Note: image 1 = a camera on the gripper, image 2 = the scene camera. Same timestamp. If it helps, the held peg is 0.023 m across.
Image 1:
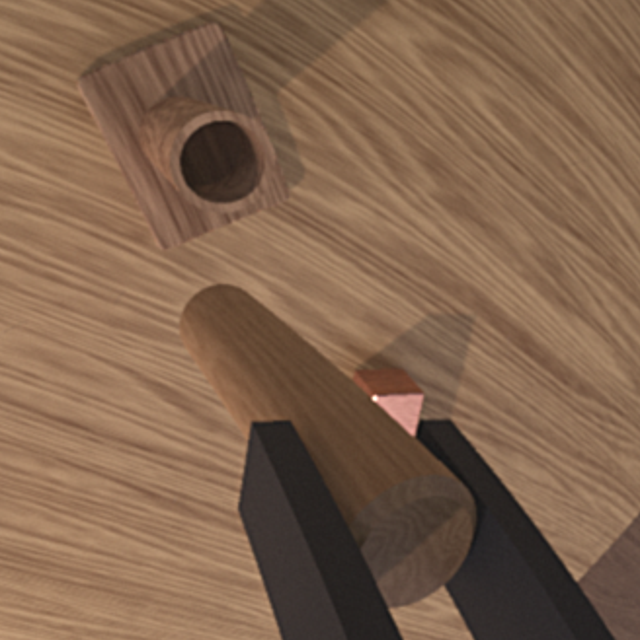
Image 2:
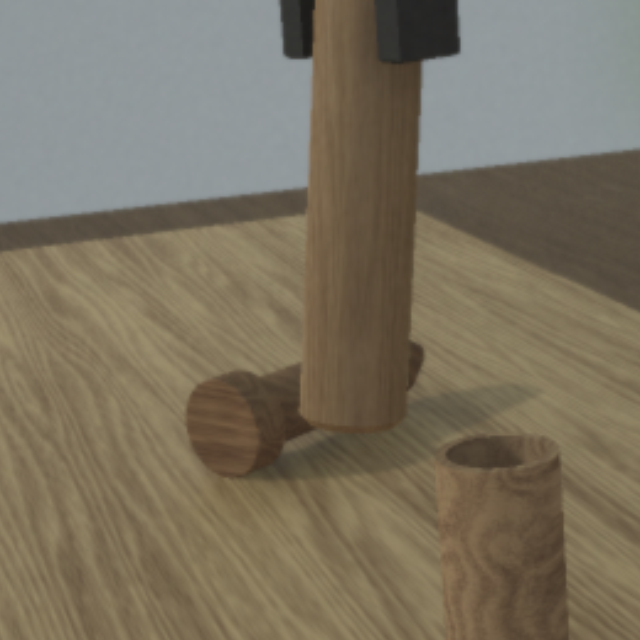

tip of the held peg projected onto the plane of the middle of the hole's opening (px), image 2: [358, 500]
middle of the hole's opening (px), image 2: [497, 451]

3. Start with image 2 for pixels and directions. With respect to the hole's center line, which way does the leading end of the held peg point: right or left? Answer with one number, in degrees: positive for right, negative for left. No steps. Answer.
-6

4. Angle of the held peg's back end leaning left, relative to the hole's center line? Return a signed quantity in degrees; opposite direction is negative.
-6
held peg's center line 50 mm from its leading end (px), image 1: [284, 395]
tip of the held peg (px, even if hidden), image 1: [219, 323]
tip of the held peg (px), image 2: [352, 422]
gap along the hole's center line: 18 mm
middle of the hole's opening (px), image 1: [223, 162]

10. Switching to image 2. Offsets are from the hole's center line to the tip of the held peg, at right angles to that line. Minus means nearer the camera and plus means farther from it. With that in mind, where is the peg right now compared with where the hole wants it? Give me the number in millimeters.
-26 mm
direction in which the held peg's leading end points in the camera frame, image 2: [-0.05, 0.99, 0.14]
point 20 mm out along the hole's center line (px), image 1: [242, 175]
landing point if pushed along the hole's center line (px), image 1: [205, 299]
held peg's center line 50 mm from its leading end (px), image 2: [362, 192]

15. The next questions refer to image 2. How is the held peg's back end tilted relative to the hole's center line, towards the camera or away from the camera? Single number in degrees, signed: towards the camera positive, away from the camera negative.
-3

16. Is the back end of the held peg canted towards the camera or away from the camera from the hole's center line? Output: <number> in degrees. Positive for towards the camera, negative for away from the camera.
-3
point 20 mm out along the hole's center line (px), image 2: [492, 368]

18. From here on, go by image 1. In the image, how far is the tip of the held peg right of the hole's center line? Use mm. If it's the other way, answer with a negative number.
-2

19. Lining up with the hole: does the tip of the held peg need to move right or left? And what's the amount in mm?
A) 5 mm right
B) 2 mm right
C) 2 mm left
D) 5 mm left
B

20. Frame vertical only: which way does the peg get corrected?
Toward the top

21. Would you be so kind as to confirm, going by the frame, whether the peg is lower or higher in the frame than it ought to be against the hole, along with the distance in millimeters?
Lower, 41 mm
